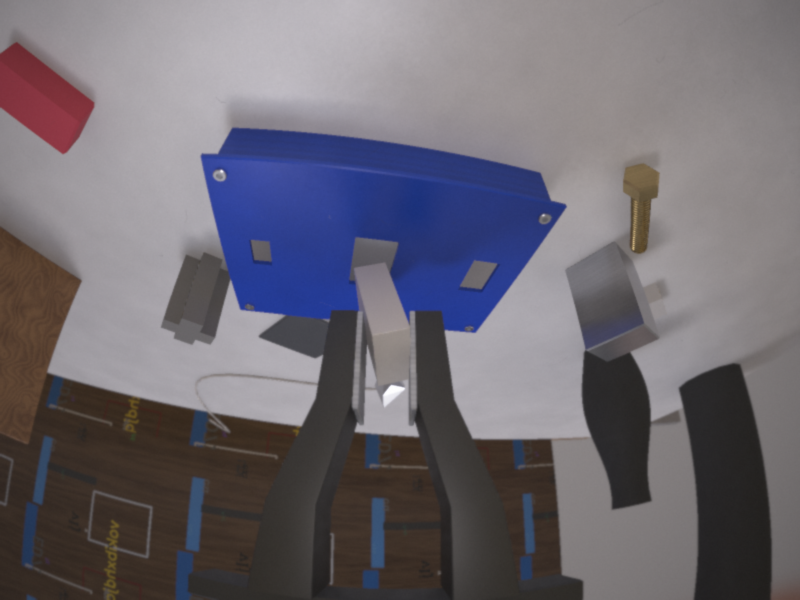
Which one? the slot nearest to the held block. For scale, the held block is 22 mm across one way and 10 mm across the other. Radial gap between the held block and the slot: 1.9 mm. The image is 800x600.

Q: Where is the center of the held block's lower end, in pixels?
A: (372, 291)
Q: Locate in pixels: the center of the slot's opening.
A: (372, 264)
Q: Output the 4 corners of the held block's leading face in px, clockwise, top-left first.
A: (353, 267), (385, 262), (388, 313), (360, 318)
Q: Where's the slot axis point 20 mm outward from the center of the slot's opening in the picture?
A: (369, 316)
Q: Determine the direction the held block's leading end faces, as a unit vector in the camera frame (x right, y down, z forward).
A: [-0.24, -0.63, 0.73]
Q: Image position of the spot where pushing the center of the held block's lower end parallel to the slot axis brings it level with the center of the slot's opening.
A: (373, 269)
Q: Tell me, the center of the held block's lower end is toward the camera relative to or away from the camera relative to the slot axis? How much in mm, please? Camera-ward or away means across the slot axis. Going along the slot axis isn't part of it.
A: Away, 2.9 mm
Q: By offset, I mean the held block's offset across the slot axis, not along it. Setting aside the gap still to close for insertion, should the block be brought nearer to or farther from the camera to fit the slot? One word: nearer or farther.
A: nearer
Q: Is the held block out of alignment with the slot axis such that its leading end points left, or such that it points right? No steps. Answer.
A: Left
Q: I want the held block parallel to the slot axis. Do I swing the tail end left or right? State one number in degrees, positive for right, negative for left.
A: -13
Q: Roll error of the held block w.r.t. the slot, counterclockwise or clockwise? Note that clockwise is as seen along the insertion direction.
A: Counterclockwise
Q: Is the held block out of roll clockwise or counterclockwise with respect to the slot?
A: Counterclockwise
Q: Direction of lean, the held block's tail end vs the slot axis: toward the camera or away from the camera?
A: Toward
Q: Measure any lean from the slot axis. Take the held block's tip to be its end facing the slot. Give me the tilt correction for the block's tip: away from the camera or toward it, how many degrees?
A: Toward the camera, 18°
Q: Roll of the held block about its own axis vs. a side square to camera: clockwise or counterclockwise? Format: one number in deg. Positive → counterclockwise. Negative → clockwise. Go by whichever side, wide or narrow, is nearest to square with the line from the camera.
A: -9
